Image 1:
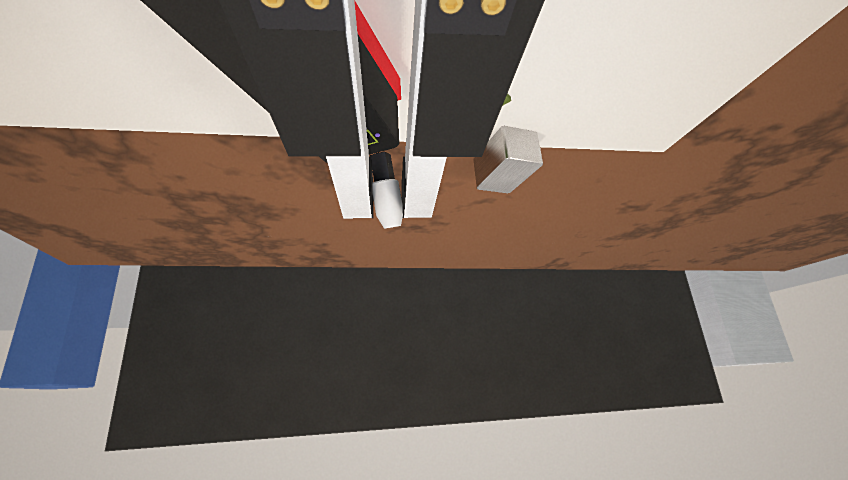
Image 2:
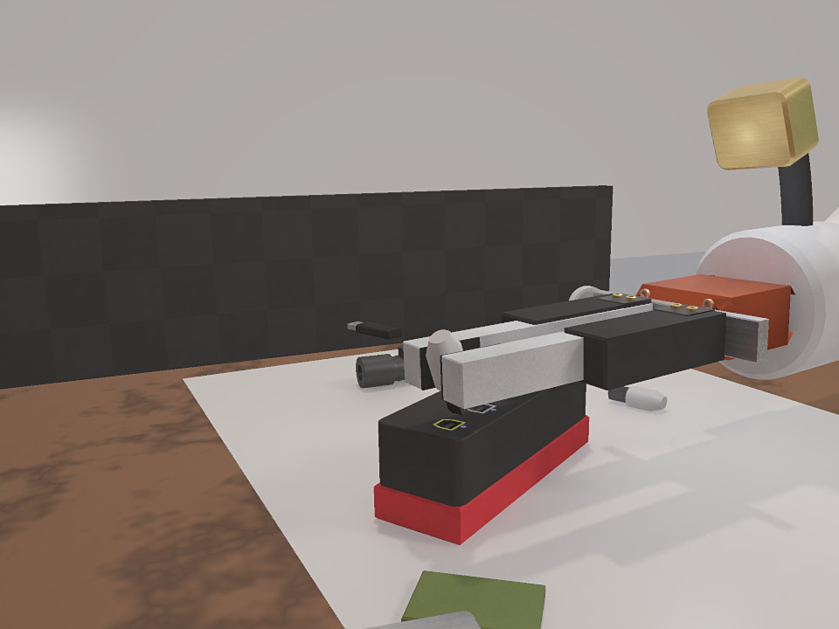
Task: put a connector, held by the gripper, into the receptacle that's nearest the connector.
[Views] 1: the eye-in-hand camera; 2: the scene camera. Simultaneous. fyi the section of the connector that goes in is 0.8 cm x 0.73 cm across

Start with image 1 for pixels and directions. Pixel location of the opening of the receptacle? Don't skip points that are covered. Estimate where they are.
[363, 138]

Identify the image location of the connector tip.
[379, 154]

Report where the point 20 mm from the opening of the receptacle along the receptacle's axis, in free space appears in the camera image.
[364, 178]

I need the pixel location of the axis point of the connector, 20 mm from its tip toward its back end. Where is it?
[387, 200]

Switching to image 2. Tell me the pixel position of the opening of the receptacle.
[448, 424]

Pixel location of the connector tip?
[460, 407]

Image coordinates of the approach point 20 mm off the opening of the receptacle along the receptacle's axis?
[447, 373]

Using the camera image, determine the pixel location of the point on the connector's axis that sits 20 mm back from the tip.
[447, 363]

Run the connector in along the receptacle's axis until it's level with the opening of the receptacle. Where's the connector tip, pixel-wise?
[460, 429]

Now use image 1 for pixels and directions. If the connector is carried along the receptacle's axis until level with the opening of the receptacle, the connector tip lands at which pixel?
[379, 137]

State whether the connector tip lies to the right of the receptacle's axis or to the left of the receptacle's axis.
right

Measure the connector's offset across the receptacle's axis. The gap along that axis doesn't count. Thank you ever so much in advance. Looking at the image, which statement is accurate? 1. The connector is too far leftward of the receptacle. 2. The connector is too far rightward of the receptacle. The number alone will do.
2

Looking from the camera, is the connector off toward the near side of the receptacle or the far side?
Near side

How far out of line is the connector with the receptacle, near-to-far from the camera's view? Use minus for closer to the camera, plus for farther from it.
-1.0 mm

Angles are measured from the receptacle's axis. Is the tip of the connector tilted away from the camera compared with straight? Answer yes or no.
no

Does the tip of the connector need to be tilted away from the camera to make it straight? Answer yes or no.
yes
